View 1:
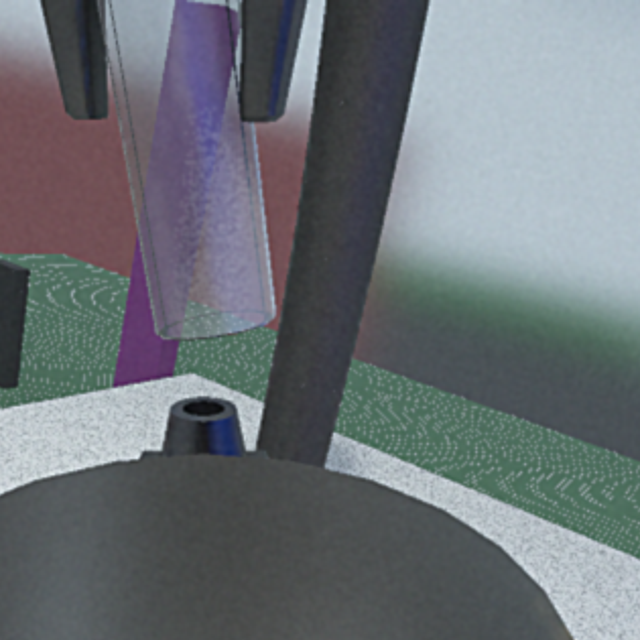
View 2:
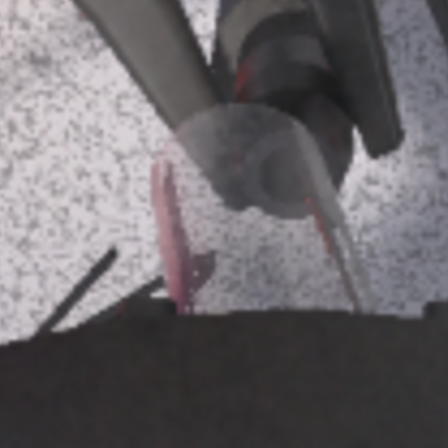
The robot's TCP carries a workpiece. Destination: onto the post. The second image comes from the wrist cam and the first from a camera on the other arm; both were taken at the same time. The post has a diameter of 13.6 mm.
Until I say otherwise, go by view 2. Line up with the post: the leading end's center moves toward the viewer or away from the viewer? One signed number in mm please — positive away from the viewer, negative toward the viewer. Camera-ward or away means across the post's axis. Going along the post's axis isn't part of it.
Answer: 7

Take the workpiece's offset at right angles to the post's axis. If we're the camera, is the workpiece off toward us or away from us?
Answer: toward us

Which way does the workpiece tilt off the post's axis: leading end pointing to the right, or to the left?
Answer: left

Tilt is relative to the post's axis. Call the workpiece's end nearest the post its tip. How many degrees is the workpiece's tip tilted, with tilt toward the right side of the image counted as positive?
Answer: -9°

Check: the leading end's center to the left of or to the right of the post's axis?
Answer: left

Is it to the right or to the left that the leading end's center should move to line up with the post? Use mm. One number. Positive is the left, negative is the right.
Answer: -5

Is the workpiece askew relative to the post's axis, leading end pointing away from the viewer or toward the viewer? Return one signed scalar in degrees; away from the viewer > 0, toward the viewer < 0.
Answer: 1

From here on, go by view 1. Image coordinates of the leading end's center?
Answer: (215, 324)

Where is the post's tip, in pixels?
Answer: (203, 408)

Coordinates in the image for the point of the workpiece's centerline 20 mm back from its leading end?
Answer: (193, 169)

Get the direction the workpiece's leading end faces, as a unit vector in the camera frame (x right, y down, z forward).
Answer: [0.15, 0.90, 0.40]

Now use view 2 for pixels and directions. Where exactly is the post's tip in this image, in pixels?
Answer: (291, 175)

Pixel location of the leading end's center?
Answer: (237, 183)

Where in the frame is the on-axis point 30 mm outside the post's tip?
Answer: (288, 328)

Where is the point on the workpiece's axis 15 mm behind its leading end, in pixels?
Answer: (259, 261)

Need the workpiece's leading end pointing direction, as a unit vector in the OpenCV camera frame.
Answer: [-0.15, -0.55, 0.82]

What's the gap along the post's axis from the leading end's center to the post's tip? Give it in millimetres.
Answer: 16 mm

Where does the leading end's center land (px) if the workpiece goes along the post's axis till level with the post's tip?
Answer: (243, 112)

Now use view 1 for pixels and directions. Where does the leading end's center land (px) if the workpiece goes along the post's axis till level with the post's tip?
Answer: (215, 429)
